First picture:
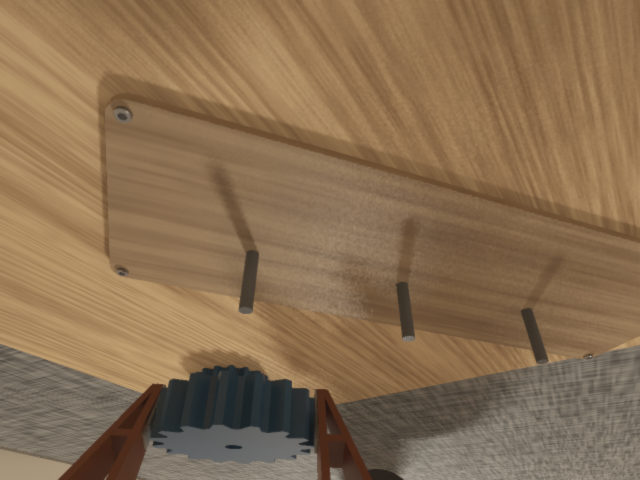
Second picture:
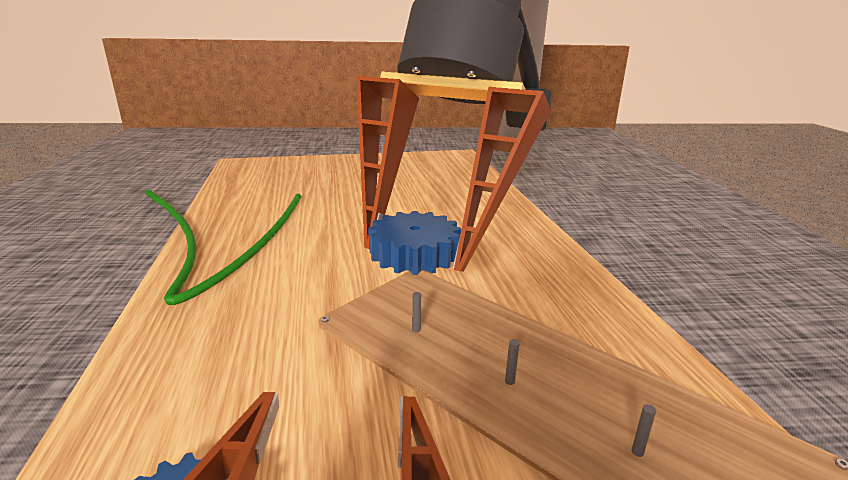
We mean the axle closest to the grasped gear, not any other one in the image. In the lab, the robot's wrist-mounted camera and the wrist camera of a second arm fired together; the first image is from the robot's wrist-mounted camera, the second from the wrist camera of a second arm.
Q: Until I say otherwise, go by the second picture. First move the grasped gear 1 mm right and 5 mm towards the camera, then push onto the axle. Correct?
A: Not yet. That move goes the wrong way. Shift the grasped gear 1 mm right and 5 mm away from the camera. Then slide it straight on.
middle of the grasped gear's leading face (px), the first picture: [239, 398]
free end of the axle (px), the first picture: [245, 310]
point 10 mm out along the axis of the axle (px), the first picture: [242, 334]
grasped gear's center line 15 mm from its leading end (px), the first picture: [233, 444]
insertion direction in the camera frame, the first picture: [0.01, -0.79, 0.61]
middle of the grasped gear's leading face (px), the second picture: [414, 252]
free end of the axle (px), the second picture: [416, 294]
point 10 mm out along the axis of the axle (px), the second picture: [417, 280]
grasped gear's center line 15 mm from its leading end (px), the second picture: [415, 229]
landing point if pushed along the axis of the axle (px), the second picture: [414, 298]
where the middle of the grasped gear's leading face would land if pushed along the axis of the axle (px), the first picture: [248, 317]
